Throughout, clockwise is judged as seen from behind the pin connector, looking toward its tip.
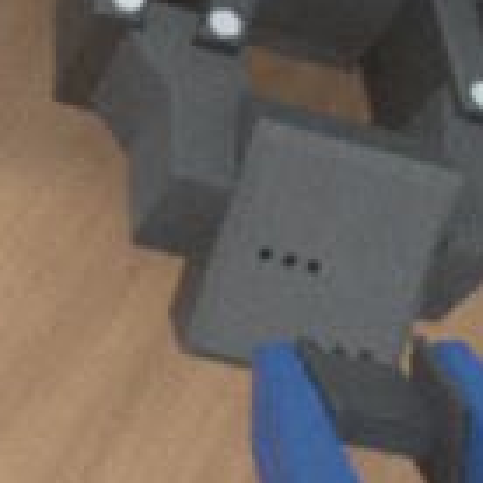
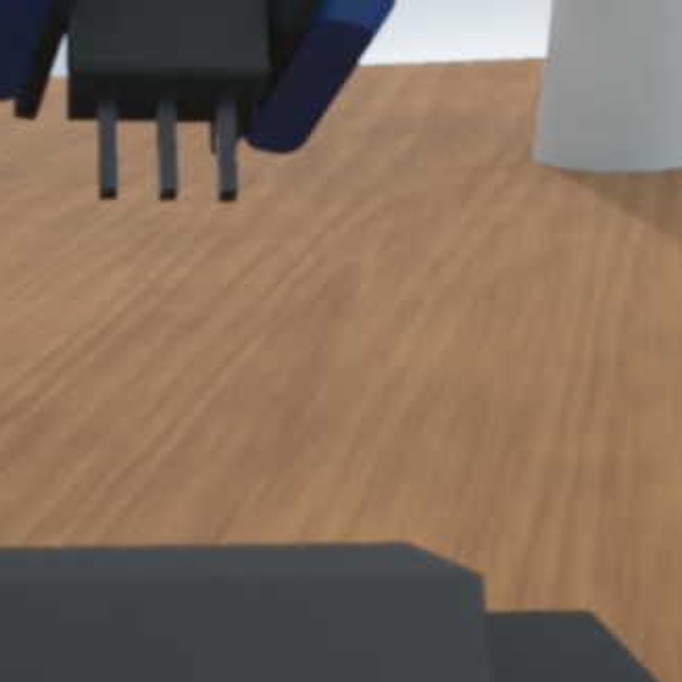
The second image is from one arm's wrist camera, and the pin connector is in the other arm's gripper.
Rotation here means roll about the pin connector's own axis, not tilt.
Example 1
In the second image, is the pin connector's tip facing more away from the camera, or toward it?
Toward
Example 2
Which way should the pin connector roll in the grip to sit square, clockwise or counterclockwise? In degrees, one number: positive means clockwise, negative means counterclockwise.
-13
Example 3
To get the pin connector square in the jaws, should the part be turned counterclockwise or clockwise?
Counterclockwise
